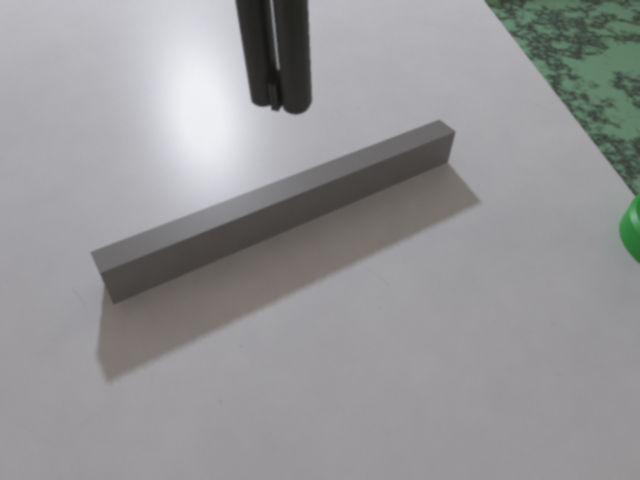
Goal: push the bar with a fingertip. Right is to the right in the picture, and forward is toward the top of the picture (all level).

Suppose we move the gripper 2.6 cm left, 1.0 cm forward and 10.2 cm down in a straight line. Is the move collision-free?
No
